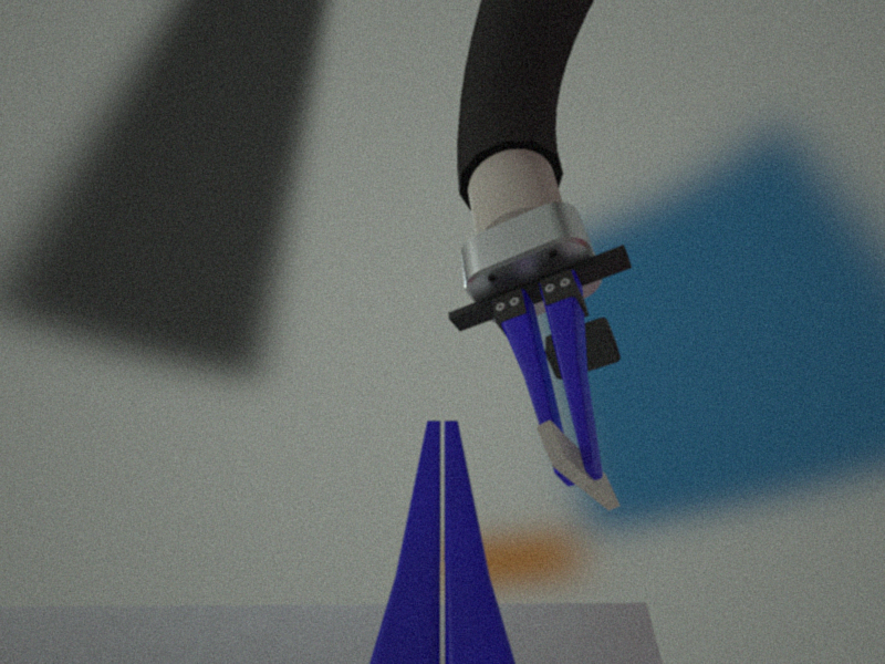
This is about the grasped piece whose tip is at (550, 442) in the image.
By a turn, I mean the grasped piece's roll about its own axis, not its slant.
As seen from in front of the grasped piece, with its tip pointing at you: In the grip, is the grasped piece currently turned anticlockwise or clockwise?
anticlockwise
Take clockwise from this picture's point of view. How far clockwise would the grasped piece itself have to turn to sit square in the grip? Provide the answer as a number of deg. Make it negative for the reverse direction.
+9.9
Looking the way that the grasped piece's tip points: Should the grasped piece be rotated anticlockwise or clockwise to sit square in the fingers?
anticlockwise
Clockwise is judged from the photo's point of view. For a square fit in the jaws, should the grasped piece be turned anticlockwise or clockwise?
clockwise
